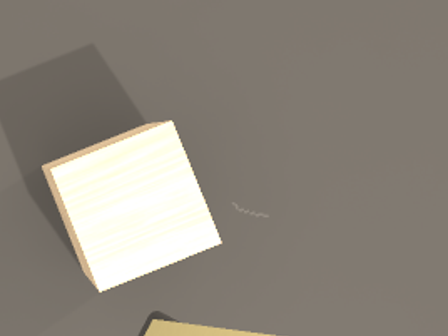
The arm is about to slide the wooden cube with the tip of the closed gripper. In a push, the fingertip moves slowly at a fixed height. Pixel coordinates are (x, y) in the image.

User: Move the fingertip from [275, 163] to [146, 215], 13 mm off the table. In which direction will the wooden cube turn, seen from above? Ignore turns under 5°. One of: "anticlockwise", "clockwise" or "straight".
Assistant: clockwise
